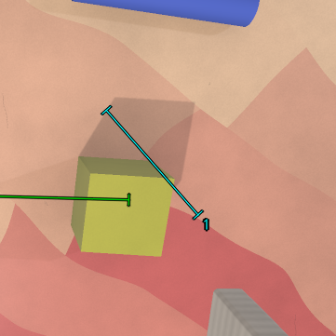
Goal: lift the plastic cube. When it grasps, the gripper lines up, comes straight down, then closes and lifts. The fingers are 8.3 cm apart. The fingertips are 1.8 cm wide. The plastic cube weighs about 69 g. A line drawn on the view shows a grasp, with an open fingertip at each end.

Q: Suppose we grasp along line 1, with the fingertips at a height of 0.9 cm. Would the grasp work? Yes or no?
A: No
